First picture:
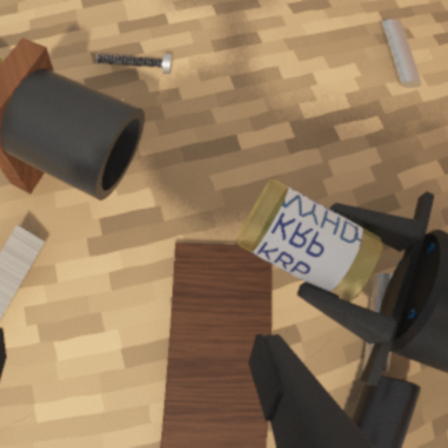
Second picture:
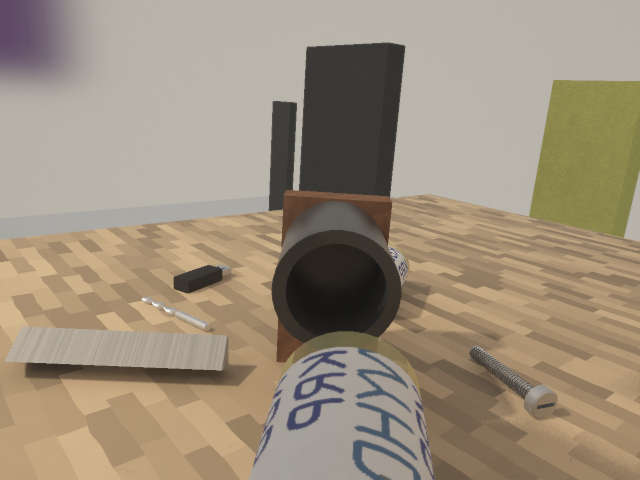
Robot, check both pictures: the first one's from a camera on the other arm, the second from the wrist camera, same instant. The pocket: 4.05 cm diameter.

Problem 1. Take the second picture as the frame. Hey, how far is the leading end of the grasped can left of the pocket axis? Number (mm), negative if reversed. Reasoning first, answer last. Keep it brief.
Leading end at (348, 390), pocket at (336, 292)
Gap along the axis ≈ 71.8 mm
Pushed straight in, it lands at (340, 290)
Its miss has a component of 4.5 px right
Scale that way ≈ 2.52 px/mm
Offset = 4.5 / 2.52 = 1.8 mm
Final answer: -1.8

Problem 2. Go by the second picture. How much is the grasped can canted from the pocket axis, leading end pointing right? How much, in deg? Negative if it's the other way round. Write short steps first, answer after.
Leading end at (348, 390)
20 mm back along its center line: (345, 443)
If it were straight, that would be at (352, 440)
The difference has a component of 7.3 px left
At about 4.52 px/mm, that's 7.3 / 4.52 = 1.6 mm
Its rear end leans asin(1.6 / 20) = 5° that way, so its leading end points right
Final answer: 5

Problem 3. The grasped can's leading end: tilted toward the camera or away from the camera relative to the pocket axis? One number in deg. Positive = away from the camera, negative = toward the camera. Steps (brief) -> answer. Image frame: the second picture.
If it were straight, the grasped can would be seen about 32° from end-on
It's seen about 34° from end-on
Its rear end leans 34 - 32 = 2° away from the camera, so its leading end points toward the camera
Final answer: -2
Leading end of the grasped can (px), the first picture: (253, 210)
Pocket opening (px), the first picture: (121, 155)
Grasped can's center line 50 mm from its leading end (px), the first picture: (339, 258)
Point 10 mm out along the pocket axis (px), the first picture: (138, 163)
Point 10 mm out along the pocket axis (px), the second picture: (336, 302)
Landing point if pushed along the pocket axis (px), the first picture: (122, 151)

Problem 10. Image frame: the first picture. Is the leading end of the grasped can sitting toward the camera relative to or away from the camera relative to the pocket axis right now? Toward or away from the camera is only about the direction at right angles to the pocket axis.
Toward

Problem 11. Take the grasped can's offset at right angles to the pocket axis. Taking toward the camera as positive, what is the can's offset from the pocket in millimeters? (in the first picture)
0.6 mm
